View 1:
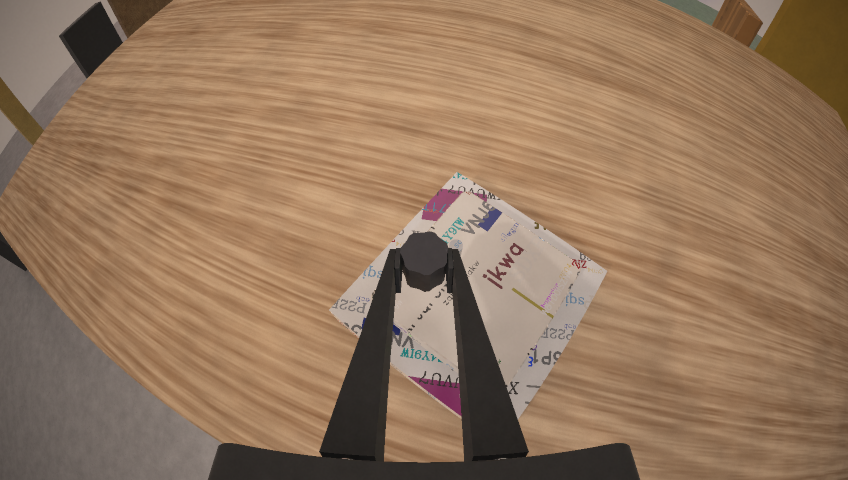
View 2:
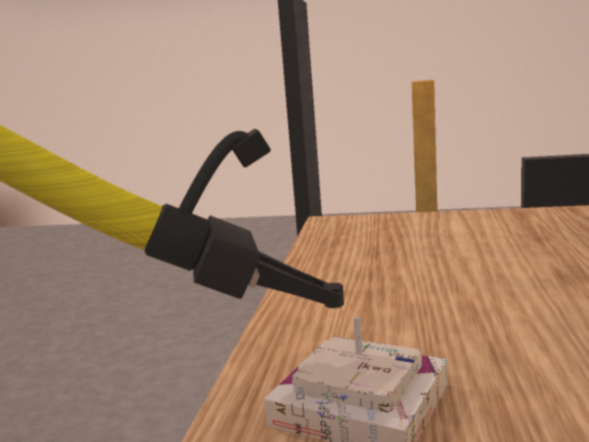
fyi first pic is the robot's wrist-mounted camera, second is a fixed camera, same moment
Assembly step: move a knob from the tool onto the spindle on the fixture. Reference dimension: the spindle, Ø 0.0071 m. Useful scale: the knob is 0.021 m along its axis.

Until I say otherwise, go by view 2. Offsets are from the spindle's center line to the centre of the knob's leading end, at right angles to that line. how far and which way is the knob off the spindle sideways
22 mm left
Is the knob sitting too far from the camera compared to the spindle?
Yes
